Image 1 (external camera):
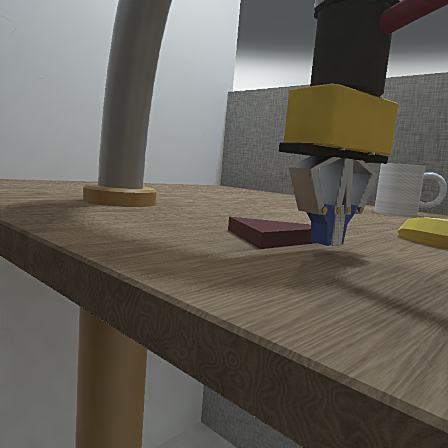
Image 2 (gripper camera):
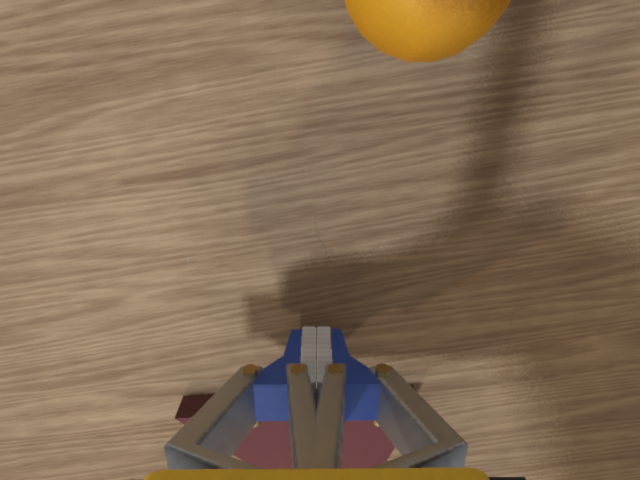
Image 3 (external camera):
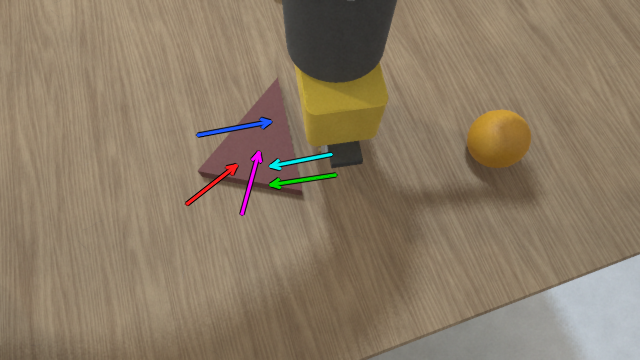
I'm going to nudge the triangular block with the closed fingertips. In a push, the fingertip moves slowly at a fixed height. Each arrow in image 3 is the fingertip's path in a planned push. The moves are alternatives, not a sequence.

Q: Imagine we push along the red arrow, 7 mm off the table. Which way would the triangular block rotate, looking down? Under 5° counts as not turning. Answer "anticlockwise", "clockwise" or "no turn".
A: clockwise

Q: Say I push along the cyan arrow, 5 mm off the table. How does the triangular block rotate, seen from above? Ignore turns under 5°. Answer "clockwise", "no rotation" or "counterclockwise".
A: clockwise
